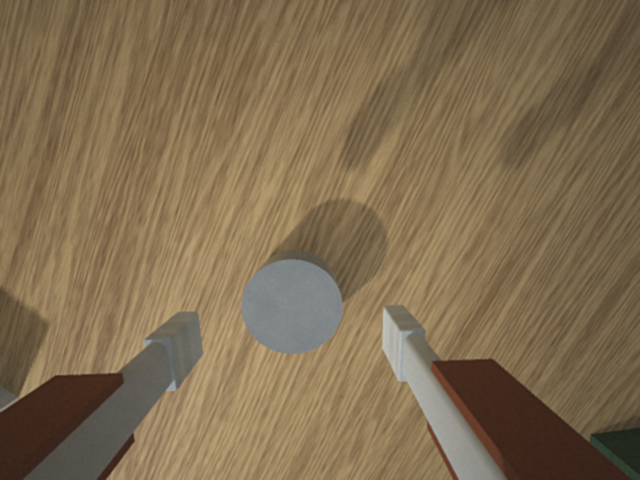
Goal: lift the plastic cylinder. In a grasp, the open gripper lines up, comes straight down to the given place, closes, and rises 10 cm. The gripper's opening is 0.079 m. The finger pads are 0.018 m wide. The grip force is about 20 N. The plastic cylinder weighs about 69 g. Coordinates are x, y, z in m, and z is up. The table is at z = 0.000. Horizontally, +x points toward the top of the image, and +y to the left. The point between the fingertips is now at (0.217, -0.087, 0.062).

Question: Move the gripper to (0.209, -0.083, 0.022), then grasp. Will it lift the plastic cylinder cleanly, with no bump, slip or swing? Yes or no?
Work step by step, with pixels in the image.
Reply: Open fingertips: (229, 307) and (356, 303)
Their height above the table: 0.022 m
Way in: clear.
The fingers overlap it by 0.004 m from their tips.
Width at the pads: 0.060 m
Once gripped, the pads press on it head-on.
Weight: about 69 g
Center of mass: (294, 299), 0.000 m horizontally from the middle of where it's gripped
The pads can hold that.
Answer: Yes

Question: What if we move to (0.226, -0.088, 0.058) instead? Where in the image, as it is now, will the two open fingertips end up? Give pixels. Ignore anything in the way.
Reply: (207, 308) and (384, 303)

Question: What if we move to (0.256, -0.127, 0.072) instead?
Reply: (290, 246) and (500, 242)
